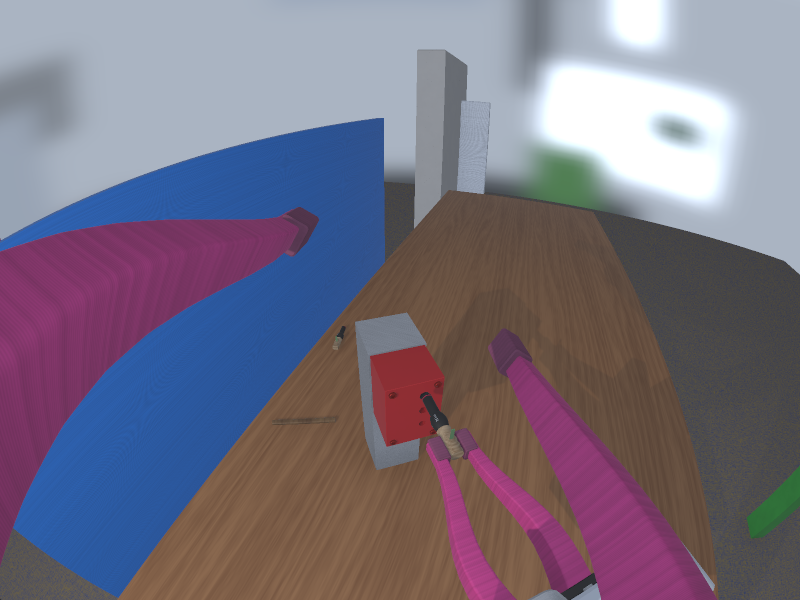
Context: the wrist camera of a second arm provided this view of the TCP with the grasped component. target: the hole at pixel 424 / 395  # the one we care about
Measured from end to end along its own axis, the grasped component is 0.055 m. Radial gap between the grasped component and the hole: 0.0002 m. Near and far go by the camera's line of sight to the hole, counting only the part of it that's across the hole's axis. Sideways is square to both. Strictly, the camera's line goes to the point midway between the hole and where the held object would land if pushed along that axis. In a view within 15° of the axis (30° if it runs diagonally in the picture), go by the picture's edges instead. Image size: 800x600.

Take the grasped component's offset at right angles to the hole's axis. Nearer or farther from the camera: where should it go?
farther
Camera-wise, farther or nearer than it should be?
Nearer
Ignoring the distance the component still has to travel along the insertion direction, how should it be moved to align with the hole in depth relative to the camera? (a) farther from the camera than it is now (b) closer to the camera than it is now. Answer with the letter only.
a
